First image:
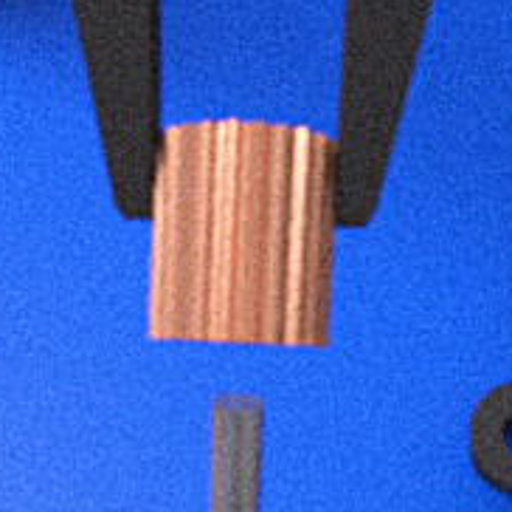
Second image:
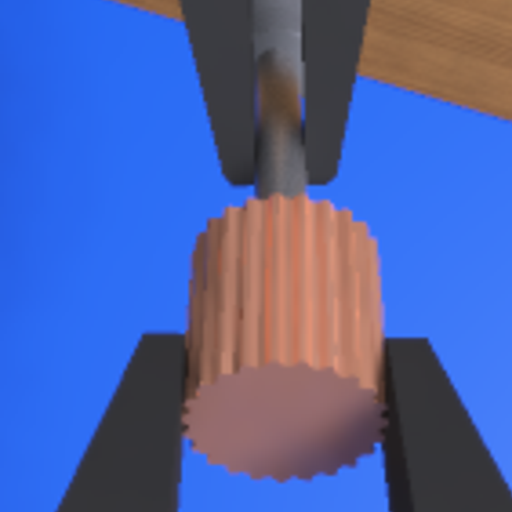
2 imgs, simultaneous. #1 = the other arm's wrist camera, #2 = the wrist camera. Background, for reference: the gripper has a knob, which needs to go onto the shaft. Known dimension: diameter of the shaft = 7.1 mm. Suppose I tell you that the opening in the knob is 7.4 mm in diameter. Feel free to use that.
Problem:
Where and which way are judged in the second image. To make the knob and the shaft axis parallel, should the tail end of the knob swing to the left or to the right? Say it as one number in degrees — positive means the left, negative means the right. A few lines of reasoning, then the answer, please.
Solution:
Leading end at (285, 259)
20 mm back along its center line: (284, 396)
If it were straight, that would be at (289, 357)
The difference has a component of 5.6 px to the left
At about 9.35 px/mm, that's 5.6 / 9.35 = 0.6 mm
Its tail end leans asin(0.6 / 20) = 2° that way, so its leading end points to the right
So: -2
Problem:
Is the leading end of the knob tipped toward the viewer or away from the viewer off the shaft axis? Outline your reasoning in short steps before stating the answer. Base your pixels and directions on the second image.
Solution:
Leading end at (285, 259)
20 mm back along its center line: (284, 396)
If it were straight, that would be at (289, 357)
The difference has a component of 43.6 px away from the viewer
At about 7.59 px/mm, that's 43.6 / 7.59 = 5.7 mm
Its tail end leans asin(5.7 / 20) = 17° that way, so its leading end points toward the viewer
So: toward
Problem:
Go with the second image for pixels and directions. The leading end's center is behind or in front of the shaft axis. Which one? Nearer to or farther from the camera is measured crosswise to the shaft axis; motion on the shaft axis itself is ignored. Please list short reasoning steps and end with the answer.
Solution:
The second image: leading end at (285, 259), shaft at (282, 244)
The first image: leading end at (238, 342), shaft at (237, 401)
Let g be the gap along the axis, d the offset away from the second image's camera, and s the offset to the right in the second image
s ≈ 0.2 mm
In the second image it looks 1.8 mm out along the axis: 0.5 g + 0.86 d = 1.8
In the first image it looks 7.2 mm out along the axis: 0.94 g + 0.33 d - 0.01 s = 7.2
Solving: g = 8.7 mm, d = -3.0 mm
So: in front
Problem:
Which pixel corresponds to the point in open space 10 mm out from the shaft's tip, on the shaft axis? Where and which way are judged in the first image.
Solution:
(239, 326)
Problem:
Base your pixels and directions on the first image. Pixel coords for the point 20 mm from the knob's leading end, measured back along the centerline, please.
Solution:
(246, 175)
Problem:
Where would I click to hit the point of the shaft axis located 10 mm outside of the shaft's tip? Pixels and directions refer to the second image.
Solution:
(284, 286)
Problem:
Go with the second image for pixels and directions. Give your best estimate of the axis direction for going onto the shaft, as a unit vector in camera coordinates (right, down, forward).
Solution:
[-0.04, -0.50, 0.87]
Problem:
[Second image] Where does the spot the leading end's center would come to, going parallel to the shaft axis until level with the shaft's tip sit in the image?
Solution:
(284, 223)
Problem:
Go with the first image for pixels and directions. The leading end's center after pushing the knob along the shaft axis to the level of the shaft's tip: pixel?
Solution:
(236, 409)
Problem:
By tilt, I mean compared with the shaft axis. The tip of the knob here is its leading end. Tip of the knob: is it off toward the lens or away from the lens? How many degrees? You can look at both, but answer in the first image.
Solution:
Toward the lens, 17°
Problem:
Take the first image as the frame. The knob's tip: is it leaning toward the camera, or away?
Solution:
toward
